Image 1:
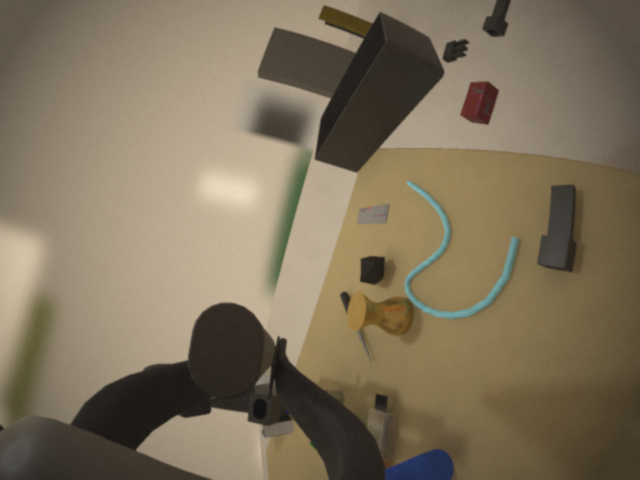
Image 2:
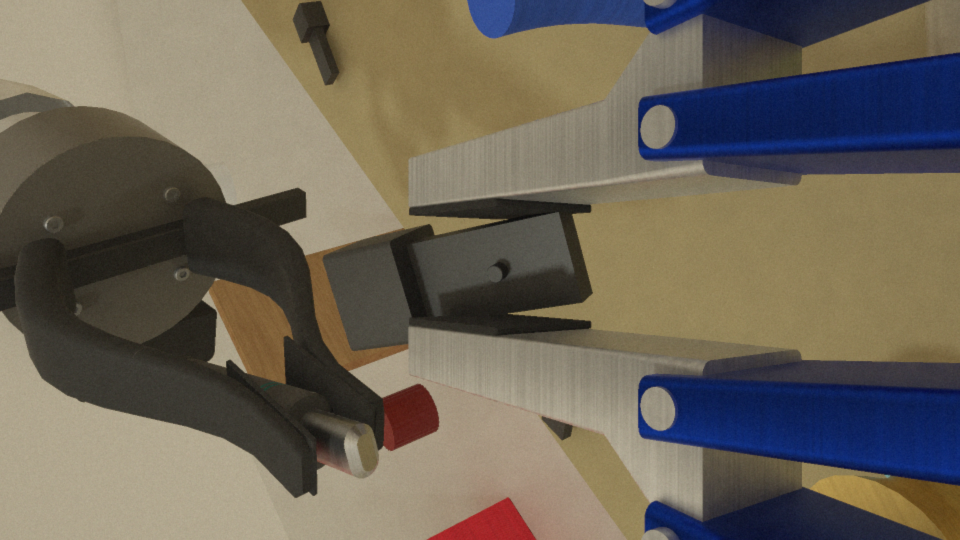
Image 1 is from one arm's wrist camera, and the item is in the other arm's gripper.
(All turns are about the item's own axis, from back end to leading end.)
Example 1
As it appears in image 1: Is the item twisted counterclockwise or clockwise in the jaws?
Clockwise
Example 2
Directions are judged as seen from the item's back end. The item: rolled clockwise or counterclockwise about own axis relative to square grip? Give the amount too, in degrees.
Counterclockwise, 16°
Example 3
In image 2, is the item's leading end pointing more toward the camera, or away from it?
Away
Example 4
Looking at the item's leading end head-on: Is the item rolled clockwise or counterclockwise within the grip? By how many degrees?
Clockwise, 16°
